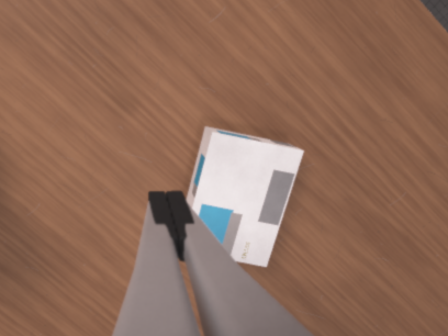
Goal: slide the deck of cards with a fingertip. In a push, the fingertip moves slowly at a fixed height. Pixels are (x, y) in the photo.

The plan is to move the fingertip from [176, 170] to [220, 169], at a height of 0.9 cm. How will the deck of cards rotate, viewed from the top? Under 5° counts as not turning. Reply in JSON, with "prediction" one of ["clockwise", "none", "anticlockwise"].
{"prediction": "clockwise"}
